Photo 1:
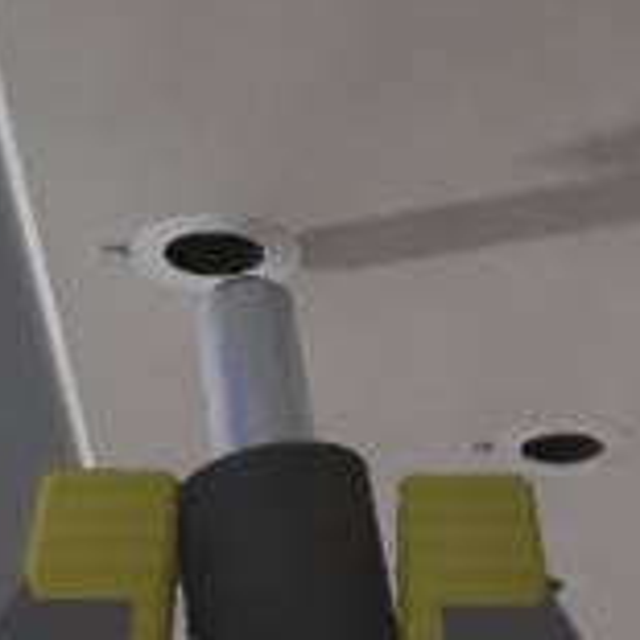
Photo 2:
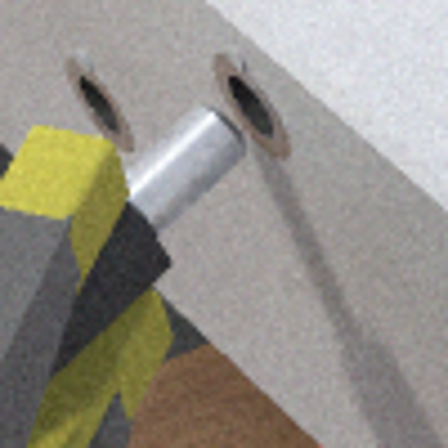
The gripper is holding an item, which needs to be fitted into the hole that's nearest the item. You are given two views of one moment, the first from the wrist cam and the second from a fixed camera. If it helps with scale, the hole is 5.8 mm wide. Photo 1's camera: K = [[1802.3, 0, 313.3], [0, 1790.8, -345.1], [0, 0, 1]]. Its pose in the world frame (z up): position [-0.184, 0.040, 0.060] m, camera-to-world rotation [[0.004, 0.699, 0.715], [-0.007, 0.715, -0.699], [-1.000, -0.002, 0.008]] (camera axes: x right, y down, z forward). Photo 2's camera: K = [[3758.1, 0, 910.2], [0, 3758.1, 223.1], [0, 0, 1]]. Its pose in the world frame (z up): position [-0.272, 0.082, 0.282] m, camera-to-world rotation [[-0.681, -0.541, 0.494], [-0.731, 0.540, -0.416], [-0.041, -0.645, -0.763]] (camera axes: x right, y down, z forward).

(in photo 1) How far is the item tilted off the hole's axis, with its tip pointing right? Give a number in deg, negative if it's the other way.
-10

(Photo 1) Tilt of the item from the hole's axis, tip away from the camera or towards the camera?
Away
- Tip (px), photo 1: (242, 293)
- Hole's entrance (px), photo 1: (214, 253)
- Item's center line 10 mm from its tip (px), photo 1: (268, 468)
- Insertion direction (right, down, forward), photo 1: [0.01, -0.72, 0.70]
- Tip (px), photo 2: (227, 123)
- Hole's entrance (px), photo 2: (251, 106)
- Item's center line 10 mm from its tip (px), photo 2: (134, 210)
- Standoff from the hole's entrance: 2 mm
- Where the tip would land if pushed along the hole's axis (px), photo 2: (245, 111)
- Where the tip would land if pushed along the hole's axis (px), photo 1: (243, 264)
